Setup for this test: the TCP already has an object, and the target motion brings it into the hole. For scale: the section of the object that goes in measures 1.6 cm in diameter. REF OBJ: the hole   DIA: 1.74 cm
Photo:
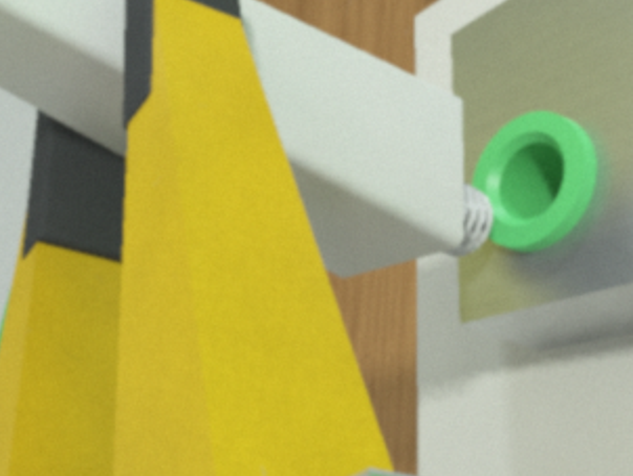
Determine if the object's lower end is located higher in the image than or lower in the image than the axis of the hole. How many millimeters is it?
Lower, 13.8 mm
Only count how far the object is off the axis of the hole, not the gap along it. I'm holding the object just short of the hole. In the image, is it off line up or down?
down
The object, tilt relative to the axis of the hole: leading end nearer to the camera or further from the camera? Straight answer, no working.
Further
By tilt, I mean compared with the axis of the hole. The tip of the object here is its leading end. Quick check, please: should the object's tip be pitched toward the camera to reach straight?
Yes
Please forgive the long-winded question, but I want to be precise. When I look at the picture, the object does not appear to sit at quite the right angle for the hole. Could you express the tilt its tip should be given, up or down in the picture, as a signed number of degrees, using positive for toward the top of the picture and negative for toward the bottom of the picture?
+5.1°
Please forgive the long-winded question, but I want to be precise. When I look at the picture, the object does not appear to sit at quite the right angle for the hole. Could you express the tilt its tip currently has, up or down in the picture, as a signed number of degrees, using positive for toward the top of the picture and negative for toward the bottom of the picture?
-5.1°
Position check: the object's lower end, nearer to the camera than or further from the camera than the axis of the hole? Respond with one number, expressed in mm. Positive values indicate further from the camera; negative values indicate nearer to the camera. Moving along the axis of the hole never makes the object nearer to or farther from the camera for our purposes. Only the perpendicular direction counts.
+4.7
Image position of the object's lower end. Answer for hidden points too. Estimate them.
(464, 223)
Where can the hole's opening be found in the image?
(523, 177)
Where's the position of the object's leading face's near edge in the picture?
(487, 234)
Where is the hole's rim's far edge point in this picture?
(496, 168)
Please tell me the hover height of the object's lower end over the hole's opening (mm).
5.7 mm
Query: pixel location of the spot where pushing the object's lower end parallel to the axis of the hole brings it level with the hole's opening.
(484, 231)
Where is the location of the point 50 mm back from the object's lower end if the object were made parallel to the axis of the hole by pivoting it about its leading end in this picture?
(269, 148)
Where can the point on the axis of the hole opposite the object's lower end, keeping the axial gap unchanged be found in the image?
(503, 169)
